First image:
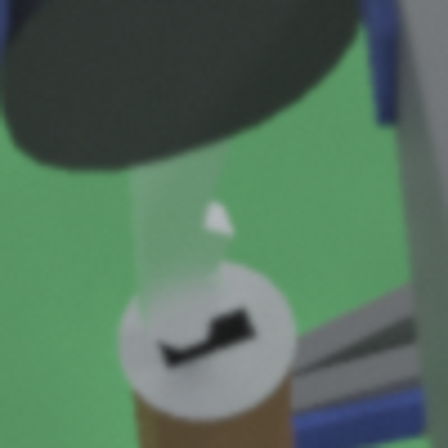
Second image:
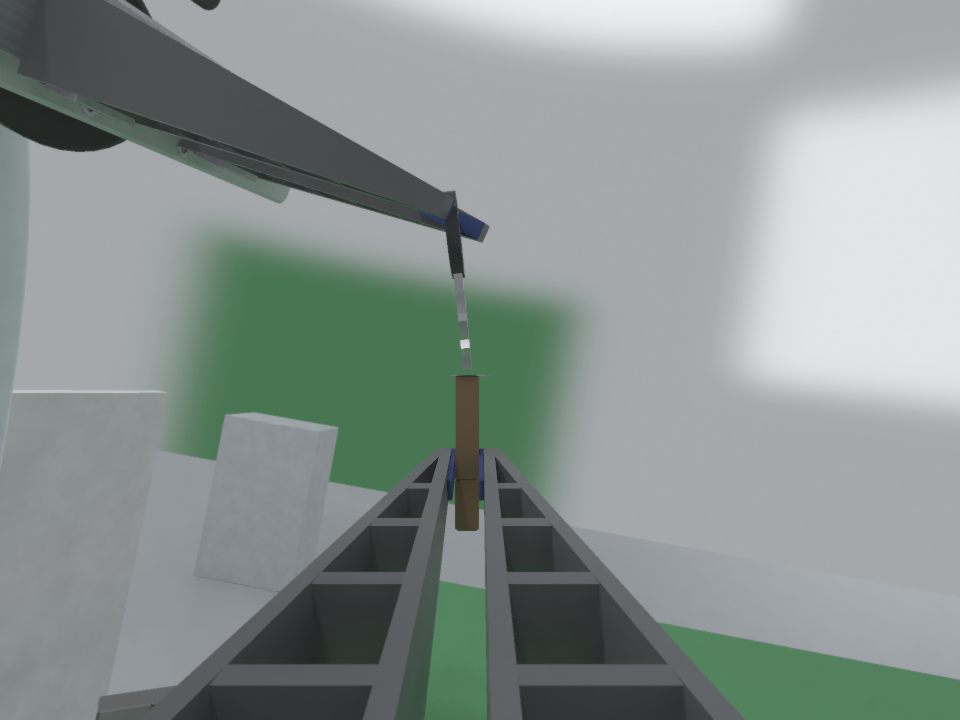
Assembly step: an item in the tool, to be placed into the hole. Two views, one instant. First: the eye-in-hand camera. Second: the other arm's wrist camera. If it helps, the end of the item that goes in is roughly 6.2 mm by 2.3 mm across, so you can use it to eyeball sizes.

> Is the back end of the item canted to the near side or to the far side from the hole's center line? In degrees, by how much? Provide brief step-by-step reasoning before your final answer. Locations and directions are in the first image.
If it were straight, the item would be seen about 33° from end-on
It's seen about 28° from end-on
Its back end leans 33 - 28 = 5° to the near side, so its tip points to the far side
=> 5 deg to the near side
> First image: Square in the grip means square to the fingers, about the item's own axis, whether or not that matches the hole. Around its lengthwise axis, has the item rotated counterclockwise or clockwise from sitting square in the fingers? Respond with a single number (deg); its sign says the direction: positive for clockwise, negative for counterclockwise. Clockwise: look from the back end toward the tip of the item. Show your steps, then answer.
Across its tip, its midline runs from (174, 333) to (200, 324)
Square in the fingers, that would run from (173, 329) to (201, 329)
So it's rolled about 20° counterclockwise
=> -20
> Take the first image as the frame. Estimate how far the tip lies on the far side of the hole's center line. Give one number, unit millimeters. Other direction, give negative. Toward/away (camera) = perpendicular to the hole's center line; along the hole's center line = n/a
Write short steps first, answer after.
The first image: tip at (187, 329), hole at (206, 338)
The second image: tip at (467, 369), hole at (467, 375)
Let g be the gap along the axis, d the offset away from the first image's camera, and s the offset to the right in the first image
s ≈ -1.3 mm
In the first image it looks 0.7 mm out along the axis: 0.54 g + 0.84 d + 0.01 s = 0.7
In the second image it looks 1.8 mm out along the axis: 1.0 g + 0.01 d + 0.03 s = 1.8
Solving: g = 1.8 mm, d = -0.3 mm
=> -0.3
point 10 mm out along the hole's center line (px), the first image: (200, 250)
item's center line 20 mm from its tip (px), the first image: (183, 172)
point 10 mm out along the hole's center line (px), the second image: (467, 337)
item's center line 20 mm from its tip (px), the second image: (460, 294)
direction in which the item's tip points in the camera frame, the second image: [0.10, 0.99, -0.06]
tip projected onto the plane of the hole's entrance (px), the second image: (467, 376)
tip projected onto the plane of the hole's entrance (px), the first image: (188, 344)
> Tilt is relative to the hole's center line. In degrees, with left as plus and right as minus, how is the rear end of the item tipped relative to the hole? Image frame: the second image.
+6°
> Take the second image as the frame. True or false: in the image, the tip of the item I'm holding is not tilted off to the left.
True
